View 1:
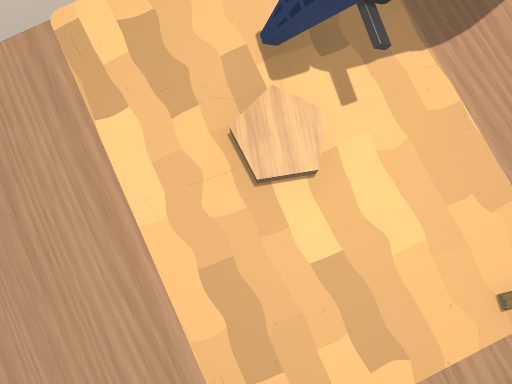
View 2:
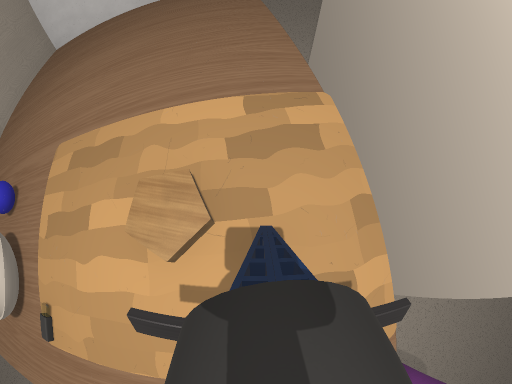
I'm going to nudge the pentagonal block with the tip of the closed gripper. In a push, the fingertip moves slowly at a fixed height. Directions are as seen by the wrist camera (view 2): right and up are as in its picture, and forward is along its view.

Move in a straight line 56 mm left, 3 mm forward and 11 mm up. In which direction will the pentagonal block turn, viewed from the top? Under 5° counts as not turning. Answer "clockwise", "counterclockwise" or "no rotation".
no rotation

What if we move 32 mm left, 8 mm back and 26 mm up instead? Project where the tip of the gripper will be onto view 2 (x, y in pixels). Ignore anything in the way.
(223, 203)

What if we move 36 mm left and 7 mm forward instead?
(222, 232)
